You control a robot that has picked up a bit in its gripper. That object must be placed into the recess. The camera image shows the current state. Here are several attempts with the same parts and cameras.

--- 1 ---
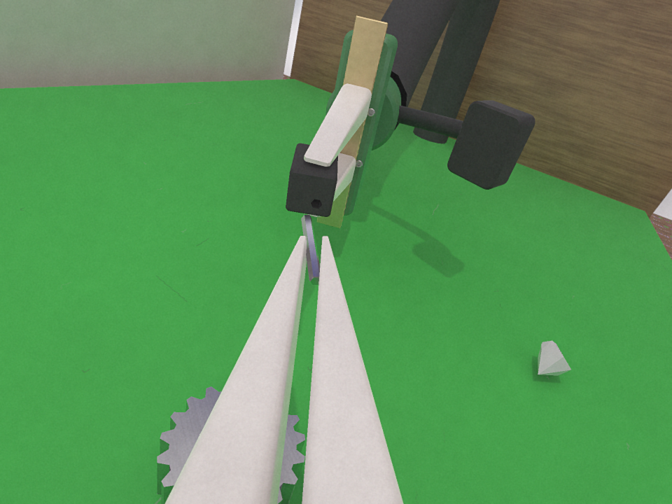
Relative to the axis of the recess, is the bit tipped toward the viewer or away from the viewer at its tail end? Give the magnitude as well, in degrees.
Away, 0.9°
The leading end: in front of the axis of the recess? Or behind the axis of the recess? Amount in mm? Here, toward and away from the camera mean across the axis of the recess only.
In front, 0.1 mm
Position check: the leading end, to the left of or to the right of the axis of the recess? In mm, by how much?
Left, 3.4 mm
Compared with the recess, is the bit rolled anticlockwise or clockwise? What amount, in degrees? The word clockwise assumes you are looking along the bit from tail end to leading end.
Anticlockwise, 1.2°
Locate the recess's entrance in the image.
(316, 204)
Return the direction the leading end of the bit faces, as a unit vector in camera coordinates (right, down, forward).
[-0.14, -0.62, 0.77]

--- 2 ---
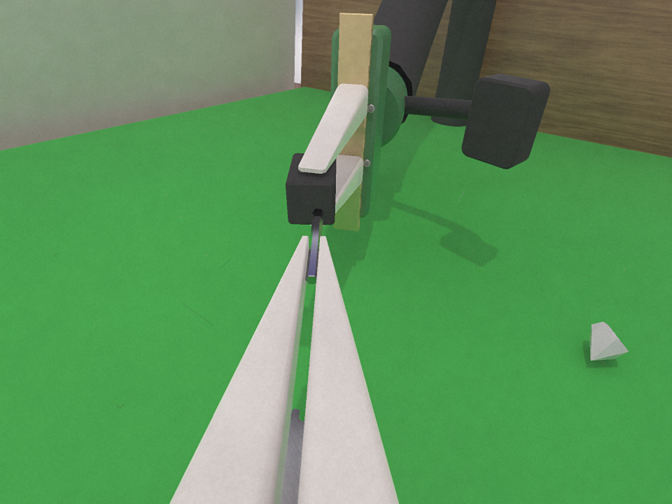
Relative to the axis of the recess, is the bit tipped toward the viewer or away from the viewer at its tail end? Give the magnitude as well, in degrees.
0.0°
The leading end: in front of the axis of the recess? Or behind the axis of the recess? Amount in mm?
0.0 mm
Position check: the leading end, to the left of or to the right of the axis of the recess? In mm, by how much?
0.0 mm
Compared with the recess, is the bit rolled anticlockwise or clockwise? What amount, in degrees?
0.0°
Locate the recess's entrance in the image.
(318, 213)
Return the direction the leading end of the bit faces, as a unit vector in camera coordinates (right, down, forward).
[0.02, -0.60, 0.80]

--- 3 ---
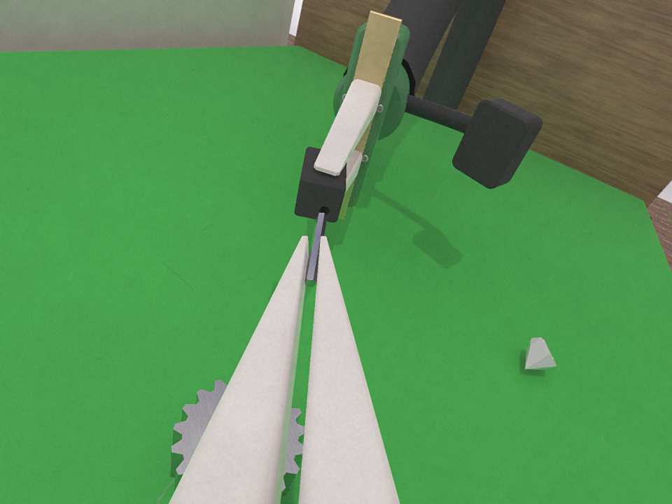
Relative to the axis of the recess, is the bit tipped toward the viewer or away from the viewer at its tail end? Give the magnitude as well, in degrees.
Away, 0.5°
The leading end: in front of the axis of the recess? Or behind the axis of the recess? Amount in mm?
In front, 7.7 mm
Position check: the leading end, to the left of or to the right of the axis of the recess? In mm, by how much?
Left, 0.8 mm
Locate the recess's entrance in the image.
(324, 210)
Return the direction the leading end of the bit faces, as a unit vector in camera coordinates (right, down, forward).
[0.08, -0.67, 0.74]

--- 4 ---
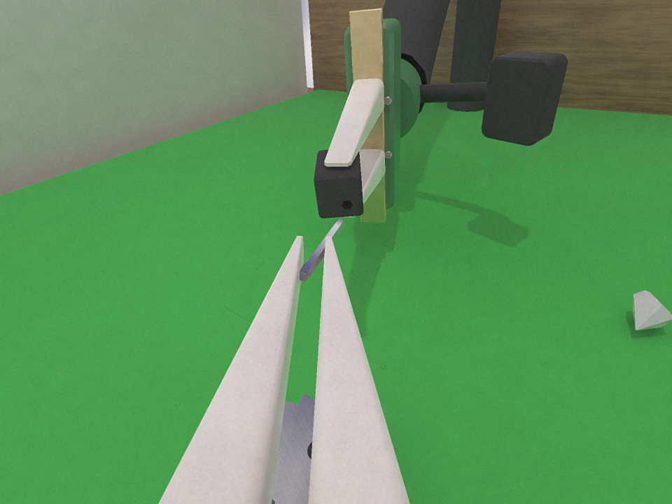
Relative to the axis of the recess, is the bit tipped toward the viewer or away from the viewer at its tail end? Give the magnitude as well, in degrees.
Toward, 1.8°
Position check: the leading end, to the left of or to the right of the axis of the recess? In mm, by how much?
Left, 2.7 mm
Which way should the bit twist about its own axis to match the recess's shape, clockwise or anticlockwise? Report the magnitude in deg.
Anticlockwise, 14.8°
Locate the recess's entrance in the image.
(347, 205)
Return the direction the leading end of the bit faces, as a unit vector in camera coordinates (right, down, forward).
[0.36, -0.54, 0.76]

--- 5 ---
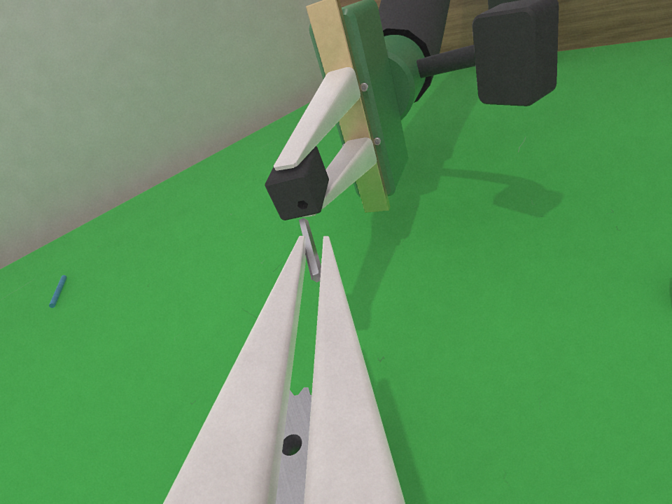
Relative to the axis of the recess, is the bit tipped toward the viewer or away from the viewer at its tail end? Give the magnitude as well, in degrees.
Toward, 10.5°
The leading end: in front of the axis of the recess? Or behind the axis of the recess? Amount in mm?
In front, 2.0 mm
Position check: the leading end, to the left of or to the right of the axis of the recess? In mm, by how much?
Right, 2.3 mm
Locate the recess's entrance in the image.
(302, 205)
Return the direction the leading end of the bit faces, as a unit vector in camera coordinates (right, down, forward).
[-0.20, -0.55, 0.81]

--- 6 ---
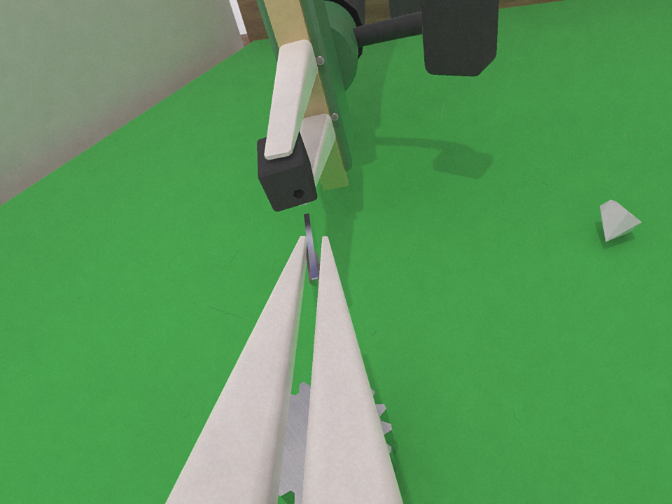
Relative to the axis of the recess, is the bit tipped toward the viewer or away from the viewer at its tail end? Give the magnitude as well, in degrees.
Toward, 3.3°
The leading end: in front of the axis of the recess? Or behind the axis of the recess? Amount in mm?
Behind, 3.6 mm
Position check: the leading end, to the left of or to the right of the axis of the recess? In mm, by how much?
Right, 1.9 mm
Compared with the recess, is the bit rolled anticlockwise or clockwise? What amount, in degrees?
Clockwise, 5.1°
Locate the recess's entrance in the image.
(298, 194)
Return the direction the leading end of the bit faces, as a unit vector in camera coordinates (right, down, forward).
[-0.13, -0.65, 0.75]

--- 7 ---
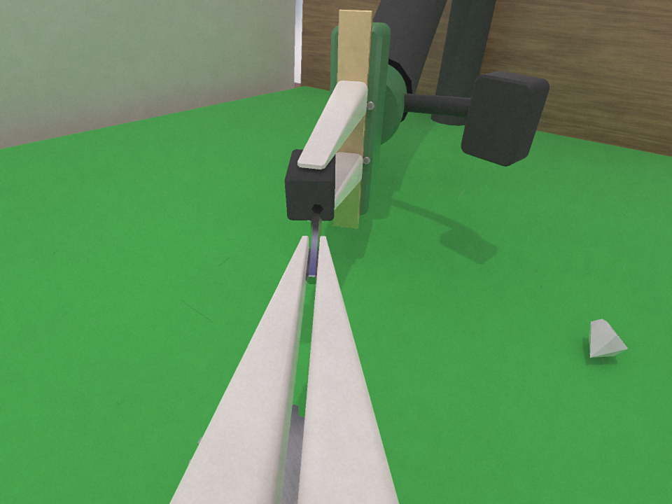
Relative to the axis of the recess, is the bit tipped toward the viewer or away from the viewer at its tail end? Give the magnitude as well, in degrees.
Away, 0.1°
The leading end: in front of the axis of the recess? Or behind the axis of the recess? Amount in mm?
Behind, 1.3 mm
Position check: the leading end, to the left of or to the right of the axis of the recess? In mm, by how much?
Right, 0.2 mm
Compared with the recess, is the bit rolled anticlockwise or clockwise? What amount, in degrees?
0.0°
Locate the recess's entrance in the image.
(317, 209)
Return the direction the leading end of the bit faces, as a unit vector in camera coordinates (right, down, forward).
[0.00, -0.60, 0.80]

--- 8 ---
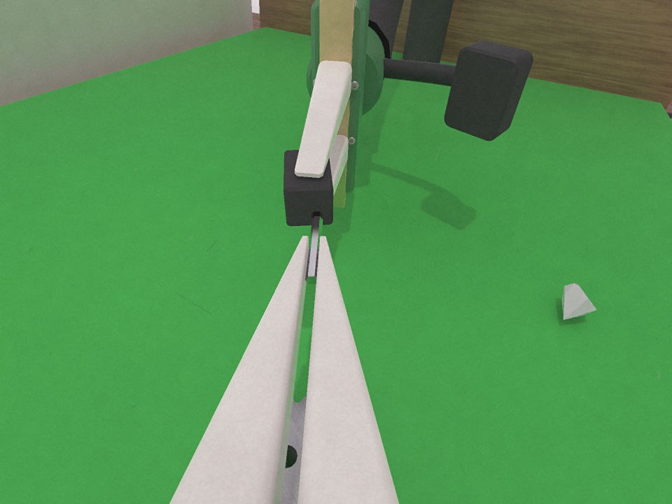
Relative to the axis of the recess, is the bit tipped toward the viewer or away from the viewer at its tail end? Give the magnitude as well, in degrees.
Toward, 8.7°
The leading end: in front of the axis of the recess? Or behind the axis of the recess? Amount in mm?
In front, 2.2 mm
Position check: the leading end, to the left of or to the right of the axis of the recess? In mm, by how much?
Right, 0.1 mm
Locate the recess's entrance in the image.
(316, 215)
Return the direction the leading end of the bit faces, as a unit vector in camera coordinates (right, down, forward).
[0.02, -0.60, 0.80]
